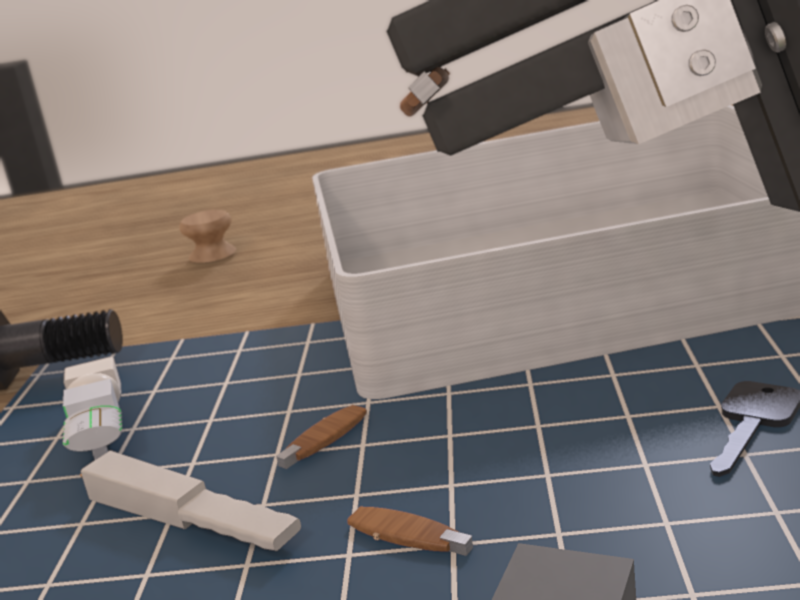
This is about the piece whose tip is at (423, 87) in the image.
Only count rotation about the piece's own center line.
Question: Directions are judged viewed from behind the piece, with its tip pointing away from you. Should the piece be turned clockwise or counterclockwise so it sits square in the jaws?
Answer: Counterclockwise
